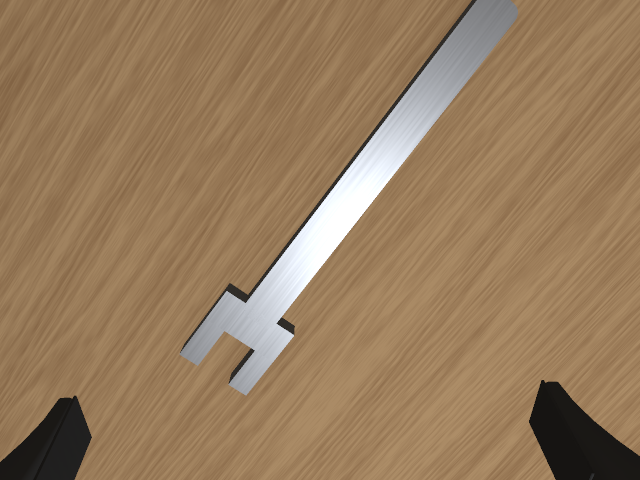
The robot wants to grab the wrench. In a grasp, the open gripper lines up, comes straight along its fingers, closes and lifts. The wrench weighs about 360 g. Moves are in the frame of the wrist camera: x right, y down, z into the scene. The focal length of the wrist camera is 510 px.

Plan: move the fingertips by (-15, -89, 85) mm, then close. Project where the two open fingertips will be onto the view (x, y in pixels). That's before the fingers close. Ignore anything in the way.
(144, 120) and (408, 115)

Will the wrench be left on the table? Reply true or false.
true

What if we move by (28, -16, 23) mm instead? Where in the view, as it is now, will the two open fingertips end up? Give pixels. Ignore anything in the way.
(224, 330) and (599, 318)

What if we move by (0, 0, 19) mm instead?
(116, 393) and (506, 380)

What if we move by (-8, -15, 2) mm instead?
(55, 348) and (497, 334)

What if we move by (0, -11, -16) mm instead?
(48, 390) and (566, 373)

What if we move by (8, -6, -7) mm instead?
(104, 401) and (583, 385)

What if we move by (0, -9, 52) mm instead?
(156, 335) and (470, 326)
